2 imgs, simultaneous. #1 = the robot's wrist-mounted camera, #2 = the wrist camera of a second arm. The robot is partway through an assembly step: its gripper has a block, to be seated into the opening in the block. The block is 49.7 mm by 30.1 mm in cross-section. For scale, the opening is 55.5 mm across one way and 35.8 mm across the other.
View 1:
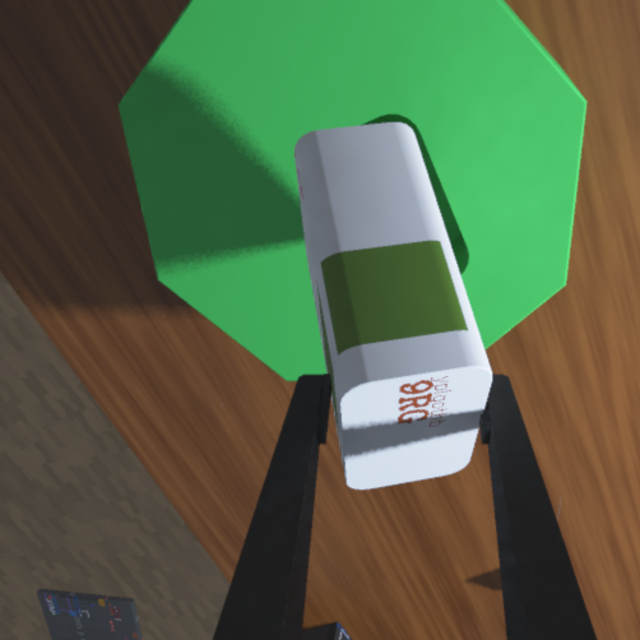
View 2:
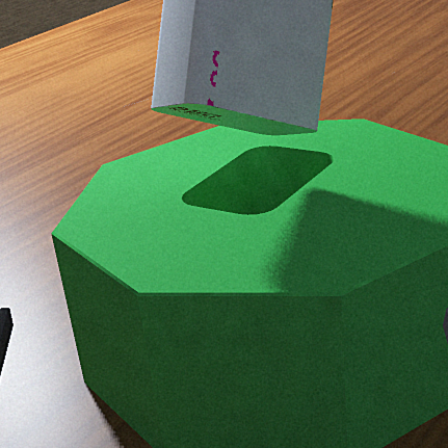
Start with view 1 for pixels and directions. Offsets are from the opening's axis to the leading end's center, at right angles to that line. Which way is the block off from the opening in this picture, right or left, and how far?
Left, 10 mm

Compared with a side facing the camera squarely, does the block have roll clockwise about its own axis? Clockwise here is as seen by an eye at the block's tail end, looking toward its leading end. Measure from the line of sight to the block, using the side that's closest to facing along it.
Yes

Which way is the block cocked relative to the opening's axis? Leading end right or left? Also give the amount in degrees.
Left, 23°

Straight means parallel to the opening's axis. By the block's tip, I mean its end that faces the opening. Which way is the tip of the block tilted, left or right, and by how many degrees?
Left, 23 degrees

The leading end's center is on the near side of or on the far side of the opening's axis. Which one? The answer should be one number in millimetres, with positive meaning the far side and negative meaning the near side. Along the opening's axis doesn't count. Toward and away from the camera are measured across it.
-9

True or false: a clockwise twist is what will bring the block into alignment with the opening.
False

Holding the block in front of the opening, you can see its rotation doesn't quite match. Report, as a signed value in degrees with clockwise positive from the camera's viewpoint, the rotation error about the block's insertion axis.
+24 degrees

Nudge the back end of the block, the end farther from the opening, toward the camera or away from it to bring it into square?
Toward the camera

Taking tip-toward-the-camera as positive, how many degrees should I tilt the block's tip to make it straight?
-20 degrees
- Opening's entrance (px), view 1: (390, 214)
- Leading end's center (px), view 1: (356, 202)
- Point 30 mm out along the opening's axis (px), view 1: (381, 252)
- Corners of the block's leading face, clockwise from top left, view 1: (291, 132), (416, 119), (407, 257), (308, 270)
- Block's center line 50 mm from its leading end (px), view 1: (393, 355)
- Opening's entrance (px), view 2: (259, 177)
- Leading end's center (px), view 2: (234, 120)
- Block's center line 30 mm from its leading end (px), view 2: (246, 26)
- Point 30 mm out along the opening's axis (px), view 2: (252, 92)
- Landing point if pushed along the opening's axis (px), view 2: (242, 193)
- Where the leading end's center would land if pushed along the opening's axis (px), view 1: (367, 174)

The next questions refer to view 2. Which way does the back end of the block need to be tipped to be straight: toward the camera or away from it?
The back end needs to be tipped toward the camera.
